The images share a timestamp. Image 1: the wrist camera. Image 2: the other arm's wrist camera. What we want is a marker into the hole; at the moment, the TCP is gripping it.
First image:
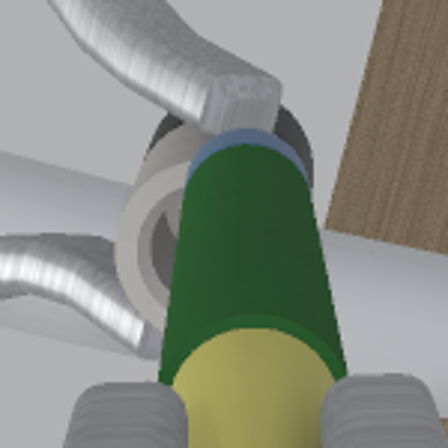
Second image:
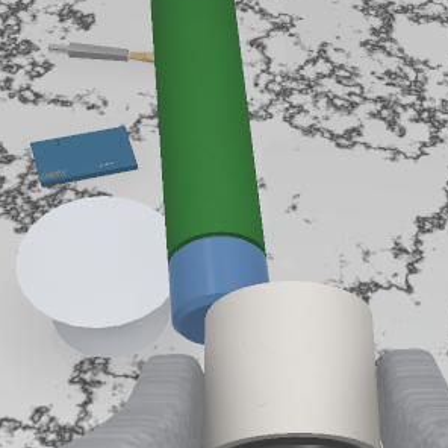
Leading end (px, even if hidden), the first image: [246, 189]
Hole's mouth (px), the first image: [211, 255]
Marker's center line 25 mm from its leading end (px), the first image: [248, 237]
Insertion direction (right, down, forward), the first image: [0.02, -0.44, 0.90]
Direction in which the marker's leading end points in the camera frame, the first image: [-0.04, -0.37, 0.93]
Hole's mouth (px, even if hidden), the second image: [289, 323]
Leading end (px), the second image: [223, 325]
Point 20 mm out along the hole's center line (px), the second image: [286, 206]
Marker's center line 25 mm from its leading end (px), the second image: [210, 188]
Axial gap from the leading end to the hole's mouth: 0.08 cm
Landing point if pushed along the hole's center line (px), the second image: [223, 330]
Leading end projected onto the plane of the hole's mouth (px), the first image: [247, 187]
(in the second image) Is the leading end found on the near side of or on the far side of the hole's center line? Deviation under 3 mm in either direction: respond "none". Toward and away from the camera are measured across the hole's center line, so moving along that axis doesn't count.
none
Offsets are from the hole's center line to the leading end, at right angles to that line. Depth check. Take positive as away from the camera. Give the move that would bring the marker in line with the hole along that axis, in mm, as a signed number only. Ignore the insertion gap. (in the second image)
-2.3
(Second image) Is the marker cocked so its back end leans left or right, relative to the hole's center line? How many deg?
5° left
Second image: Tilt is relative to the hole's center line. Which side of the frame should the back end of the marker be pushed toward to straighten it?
Right
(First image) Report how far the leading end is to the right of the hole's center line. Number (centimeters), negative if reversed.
0.26
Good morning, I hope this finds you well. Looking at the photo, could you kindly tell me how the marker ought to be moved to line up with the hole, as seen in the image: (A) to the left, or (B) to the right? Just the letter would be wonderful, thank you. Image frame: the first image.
A
